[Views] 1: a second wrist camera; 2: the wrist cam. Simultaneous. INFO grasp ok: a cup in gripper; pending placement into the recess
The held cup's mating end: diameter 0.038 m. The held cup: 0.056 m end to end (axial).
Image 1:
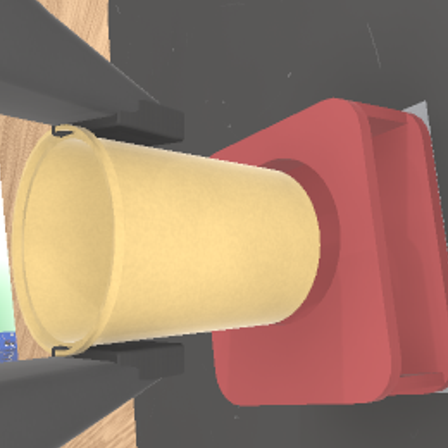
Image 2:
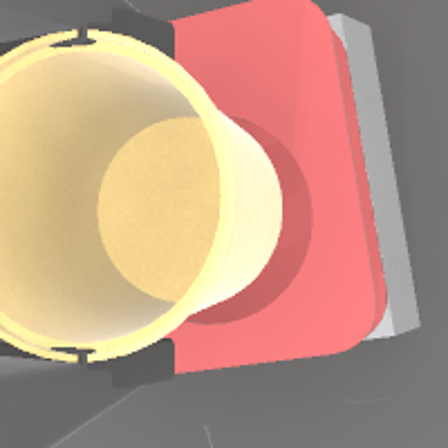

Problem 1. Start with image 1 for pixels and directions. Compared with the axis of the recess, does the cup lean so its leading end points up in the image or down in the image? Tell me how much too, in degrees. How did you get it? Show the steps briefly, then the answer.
Leading end at (262, 247)
50 mm back along its center line: (82, 241)
If it were straight, that would be at (82, 241)
The difference has a component of 0.0 px up in the image
At about 4.84 px/mm, that's 0.0 / 4.84 = 0.0 mm
Its tail end leans asin(0.0 / 50) = 0° that way
So: 0 degrees
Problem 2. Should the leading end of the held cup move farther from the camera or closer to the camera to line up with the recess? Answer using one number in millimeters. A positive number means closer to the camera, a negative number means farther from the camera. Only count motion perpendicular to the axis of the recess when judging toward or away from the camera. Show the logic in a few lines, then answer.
Image 1: leading end at (262, 247), recess at (276, 241)
Image 2: leading end at (185, 210), recess at (206, 219)
Let g be the gap along the axis, d the offset away from image 1's camera, and s the offset downward in image 1
s ≈ 1.4 mm
In image 1 it looks 3.4 mm out along the axis: 0.72 g + 0.69 d = 3.4
In image 2 it looks 4.3 mm out along the axis: 0.26 g - 0.96 d + 0.05 s = 4.3
Solving: g = 7.1 mm, d = -2.5 mm
So: -2.5
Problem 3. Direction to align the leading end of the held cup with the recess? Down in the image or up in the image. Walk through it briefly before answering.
Leading end at (262, 247), recess at (276, 241)
Gap along the axis ≈ 7.0 mm
Pushed straight in, it lands at (283, 247)
Its miss has a component of 5.7 px down in the image
Scale that way ≈ 3.96 px/mm
Offset = 5.7 / 3.96 = 1.4 mm
So: up
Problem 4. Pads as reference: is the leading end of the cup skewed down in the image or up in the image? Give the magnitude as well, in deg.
0 degrees
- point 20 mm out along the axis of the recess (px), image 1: (214, 239)
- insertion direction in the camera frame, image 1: [0.83, 0.00, 0.56]
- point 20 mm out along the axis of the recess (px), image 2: (178, 216)
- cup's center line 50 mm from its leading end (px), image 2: (89, 198)
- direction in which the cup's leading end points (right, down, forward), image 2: [0.33, 0.00, 0.94]
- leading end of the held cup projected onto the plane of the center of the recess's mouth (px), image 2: (195, 211)
